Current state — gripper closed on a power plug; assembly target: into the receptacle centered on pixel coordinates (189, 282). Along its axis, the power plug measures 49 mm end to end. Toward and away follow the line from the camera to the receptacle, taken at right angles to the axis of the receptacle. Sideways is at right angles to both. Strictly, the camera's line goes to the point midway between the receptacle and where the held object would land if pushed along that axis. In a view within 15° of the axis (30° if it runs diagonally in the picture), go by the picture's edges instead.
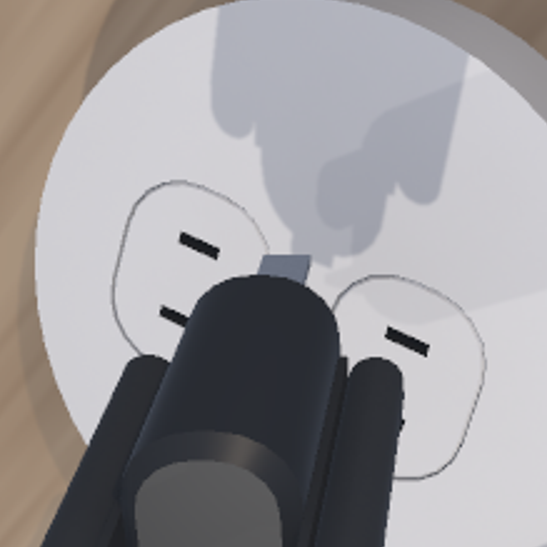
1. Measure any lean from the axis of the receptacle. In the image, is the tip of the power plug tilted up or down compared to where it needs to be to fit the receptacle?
up
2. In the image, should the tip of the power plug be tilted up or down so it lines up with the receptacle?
down
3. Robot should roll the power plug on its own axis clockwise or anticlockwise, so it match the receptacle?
clockwise
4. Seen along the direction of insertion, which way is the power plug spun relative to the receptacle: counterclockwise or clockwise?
It's spun counterclockwise.
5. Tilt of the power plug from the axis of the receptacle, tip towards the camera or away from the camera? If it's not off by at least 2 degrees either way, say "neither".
Away
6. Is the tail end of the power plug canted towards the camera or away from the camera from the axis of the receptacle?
Towards
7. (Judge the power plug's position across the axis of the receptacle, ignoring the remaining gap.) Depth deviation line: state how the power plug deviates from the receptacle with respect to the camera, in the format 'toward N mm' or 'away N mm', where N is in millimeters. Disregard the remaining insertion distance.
toward 20.8 mm
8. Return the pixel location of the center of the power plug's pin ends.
(290, 298)
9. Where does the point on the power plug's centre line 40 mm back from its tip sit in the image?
(229, 499)
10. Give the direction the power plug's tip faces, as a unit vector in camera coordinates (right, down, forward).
[0.00, -0.38, 0.93]
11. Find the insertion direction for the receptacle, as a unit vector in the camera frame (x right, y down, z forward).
[0.30, -0.18, 0.94]
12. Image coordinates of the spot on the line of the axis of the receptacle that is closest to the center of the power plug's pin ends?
(147, 308)
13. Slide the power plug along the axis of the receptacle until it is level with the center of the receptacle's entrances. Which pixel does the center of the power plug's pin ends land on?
(325, 271)
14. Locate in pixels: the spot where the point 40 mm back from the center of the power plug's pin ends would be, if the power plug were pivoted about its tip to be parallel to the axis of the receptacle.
(119, 427)
